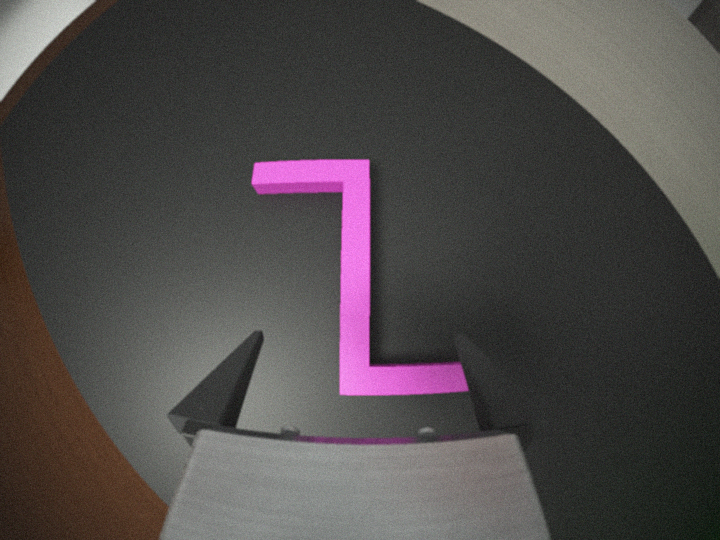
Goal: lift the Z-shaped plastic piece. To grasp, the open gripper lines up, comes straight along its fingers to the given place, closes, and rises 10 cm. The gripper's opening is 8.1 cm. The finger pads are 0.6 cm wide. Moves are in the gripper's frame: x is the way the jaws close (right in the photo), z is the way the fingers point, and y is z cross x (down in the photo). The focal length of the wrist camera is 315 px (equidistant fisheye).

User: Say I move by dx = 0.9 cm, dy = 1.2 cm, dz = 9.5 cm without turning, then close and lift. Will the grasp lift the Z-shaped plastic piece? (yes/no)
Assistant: yes

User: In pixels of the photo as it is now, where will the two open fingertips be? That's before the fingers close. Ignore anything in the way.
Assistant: (314, 260) and (431, 262)
